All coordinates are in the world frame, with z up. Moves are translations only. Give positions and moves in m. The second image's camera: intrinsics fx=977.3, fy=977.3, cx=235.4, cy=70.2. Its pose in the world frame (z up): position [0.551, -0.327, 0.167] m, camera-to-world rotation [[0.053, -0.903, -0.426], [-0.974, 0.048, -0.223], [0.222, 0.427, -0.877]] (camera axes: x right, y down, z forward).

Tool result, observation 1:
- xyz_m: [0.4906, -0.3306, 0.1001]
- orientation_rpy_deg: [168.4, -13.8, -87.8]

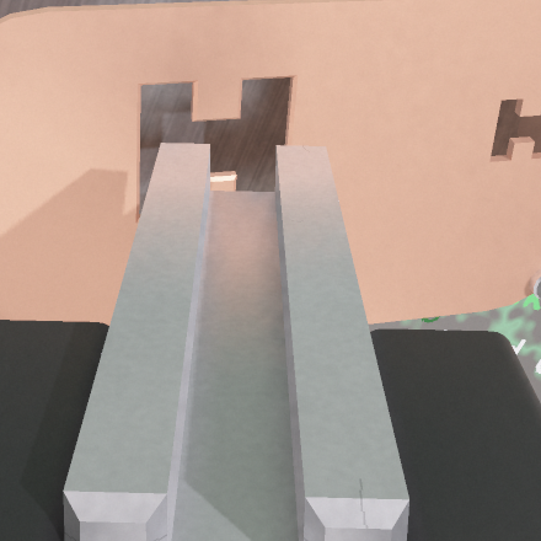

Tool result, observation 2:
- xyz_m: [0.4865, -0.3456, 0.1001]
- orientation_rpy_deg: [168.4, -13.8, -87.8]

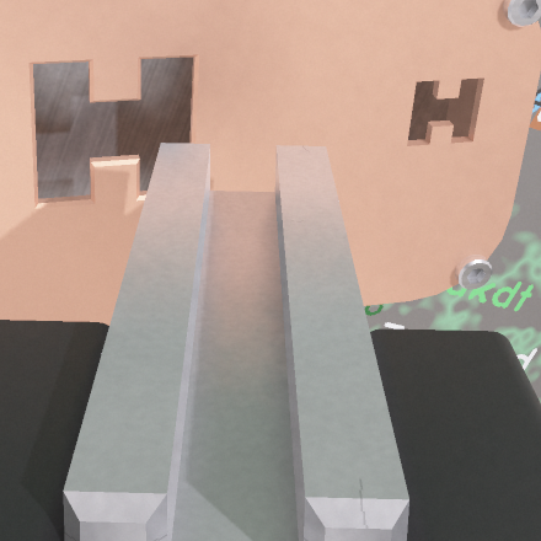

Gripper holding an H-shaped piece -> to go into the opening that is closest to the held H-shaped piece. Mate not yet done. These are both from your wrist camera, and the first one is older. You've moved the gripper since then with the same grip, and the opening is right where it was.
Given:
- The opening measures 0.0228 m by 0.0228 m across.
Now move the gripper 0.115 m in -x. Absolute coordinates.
[0.3715, -0.3456, 0.1001]
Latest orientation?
[168.4, -13.8, -87.8]
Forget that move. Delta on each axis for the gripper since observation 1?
[-0.0041, -0.0150, 0.0000]
